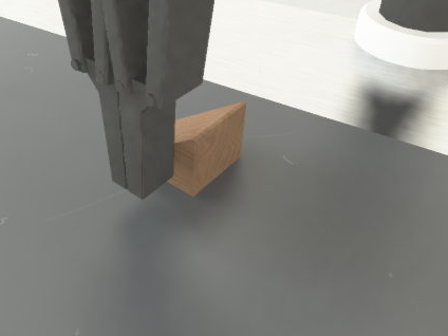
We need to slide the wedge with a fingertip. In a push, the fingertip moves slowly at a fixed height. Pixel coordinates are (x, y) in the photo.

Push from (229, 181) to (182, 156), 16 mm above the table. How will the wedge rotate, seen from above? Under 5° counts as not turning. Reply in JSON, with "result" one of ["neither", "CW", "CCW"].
{"result": "CW"}
